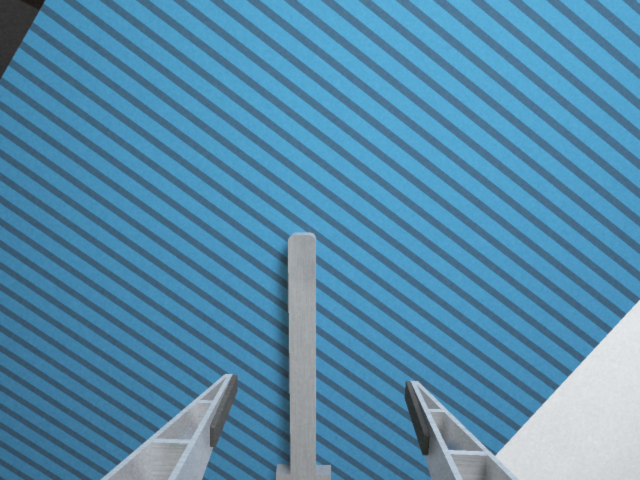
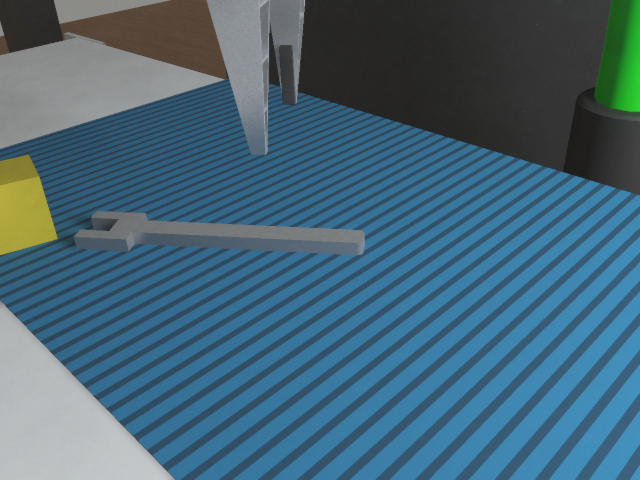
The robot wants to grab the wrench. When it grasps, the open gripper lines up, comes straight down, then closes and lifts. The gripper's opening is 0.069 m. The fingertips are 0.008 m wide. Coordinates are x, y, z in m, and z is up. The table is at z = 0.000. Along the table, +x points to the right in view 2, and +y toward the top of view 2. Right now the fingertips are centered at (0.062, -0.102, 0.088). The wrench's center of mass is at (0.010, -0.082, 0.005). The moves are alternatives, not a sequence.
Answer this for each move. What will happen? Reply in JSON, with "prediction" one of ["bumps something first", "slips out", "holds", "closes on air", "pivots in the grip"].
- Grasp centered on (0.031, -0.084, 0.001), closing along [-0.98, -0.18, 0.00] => {"prediction": "bumps something first"}
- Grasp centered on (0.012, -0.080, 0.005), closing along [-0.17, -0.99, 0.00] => {"prediction": "holds"}
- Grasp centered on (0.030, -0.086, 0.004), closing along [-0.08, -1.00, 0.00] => {"prediction": "holds"}
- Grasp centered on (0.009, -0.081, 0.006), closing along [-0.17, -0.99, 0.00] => {"prediction": "holds"}
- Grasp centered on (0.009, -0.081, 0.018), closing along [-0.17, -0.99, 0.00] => {"prediction": "closes on air"}
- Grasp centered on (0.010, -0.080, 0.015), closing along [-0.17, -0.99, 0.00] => {"prediction": "closes on air"}
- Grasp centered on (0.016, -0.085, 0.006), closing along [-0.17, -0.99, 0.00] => {"prediction": "holds"}
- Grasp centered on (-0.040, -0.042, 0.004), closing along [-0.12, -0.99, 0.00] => {"prediction": "bumps something first"}
